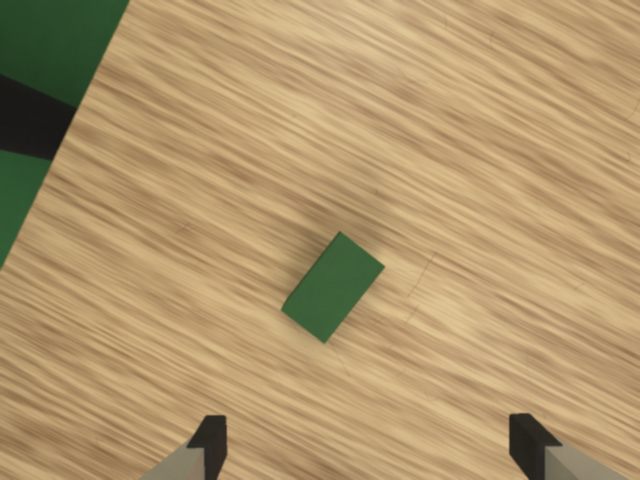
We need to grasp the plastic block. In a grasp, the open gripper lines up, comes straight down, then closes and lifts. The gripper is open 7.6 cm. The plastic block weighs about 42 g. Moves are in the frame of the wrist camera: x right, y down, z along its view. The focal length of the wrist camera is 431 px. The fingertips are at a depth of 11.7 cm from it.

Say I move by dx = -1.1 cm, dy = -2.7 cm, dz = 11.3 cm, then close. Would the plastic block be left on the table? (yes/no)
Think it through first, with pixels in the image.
Open fingertips: [252, 289] and [395, 288]
Their height above the table: 2.7 cm
Way in: clear.
The fingers overlap it by 0.3 cm from their tips.
Width at the pads: 4.4 cm
Once gripped, the pads press on it about 15° from head-on.
Weight: about 42 g
Center of mass: [332, 284], 0.1 cm horizontally from the middle of where it's gripped
The pads can hold that.
Answer: no

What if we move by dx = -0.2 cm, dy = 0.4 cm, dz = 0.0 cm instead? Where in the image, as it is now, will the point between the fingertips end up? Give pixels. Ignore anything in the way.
[359, 451]

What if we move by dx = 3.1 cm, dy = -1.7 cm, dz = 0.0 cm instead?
[481, 372]

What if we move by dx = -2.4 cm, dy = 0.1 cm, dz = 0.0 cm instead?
[278, 437]

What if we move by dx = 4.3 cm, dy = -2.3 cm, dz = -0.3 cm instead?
[530, 351]
